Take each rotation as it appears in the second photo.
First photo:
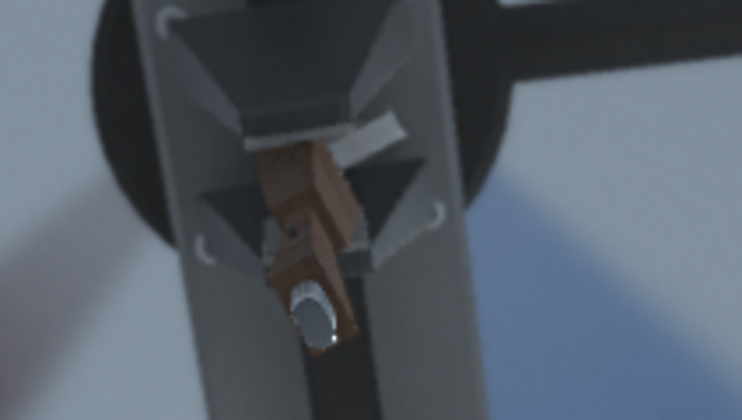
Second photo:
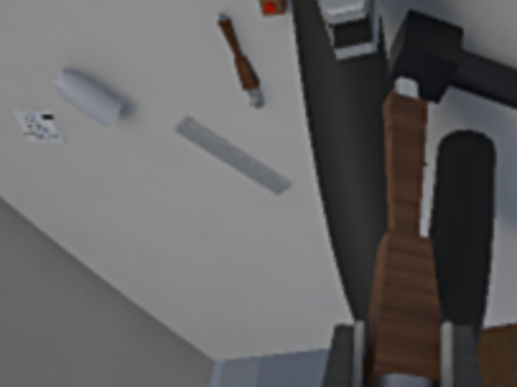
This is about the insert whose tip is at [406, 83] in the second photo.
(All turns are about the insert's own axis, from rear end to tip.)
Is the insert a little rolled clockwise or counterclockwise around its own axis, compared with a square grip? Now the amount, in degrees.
clockwise, 20 deg
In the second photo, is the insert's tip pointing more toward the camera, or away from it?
away
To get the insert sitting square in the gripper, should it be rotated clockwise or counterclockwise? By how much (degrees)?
counterclockwise, 20 deg
